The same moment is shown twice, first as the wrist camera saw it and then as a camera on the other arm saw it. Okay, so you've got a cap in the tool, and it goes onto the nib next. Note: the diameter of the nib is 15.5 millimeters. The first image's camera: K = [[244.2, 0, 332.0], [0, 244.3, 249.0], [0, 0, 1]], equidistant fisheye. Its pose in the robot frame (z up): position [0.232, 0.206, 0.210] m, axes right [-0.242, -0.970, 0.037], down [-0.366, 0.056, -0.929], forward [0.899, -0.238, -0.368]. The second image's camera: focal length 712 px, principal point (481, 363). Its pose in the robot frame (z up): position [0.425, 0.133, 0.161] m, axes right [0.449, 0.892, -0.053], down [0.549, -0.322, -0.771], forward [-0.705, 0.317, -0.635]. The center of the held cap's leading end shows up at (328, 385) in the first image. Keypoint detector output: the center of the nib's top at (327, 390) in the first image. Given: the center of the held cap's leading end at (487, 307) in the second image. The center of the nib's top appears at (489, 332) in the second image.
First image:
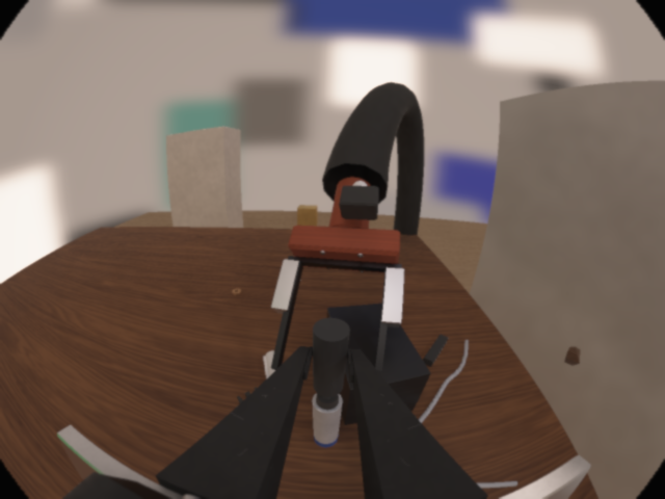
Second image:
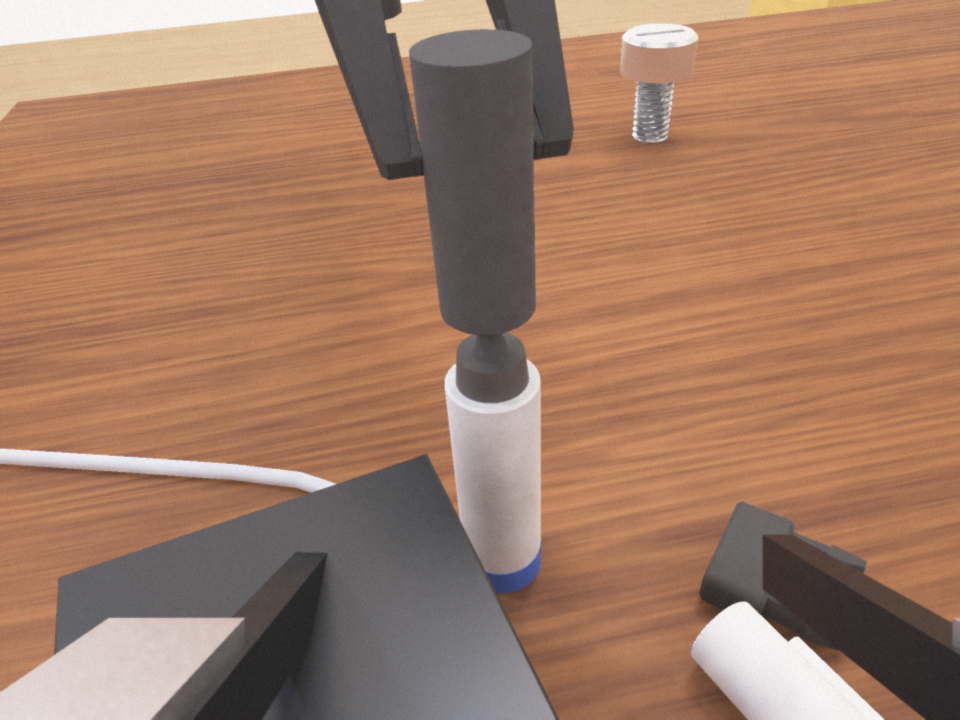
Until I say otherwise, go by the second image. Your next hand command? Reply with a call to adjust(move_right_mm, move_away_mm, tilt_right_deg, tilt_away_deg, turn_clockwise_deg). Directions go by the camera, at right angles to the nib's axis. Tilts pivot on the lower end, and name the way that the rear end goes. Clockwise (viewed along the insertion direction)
adjust(0.1, 0.0, 1, 0, 0)

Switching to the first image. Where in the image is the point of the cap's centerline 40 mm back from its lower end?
(330, 340)

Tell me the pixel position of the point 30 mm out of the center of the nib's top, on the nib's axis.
(329, 360)

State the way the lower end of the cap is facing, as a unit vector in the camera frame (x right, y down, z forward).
[-0.05, 0.93, 0.37]

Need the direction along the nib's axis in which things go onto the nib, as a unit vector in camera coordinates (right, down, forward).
[-0.04, 0.93, 0.37]

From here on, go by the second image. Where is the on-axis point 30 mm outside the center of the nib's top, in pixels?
(481, 192)

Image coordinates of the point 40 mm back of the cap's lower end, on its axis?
(473, 98)

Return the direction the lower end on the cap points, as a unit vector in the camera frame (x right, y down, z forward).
[0.06, 0.77, 0.64]

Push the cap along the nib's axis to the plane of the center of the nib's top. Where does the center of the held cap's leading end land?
(489, 332)

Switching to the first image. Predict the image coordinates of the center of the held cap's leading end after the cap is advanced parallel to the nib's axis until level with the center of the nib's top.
(327, 390)

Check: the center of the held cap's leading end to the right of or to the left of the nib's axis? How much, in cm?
Right, 0.01 cm

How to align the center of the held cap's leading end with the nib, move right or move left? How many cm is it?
Left, 0.01 cm
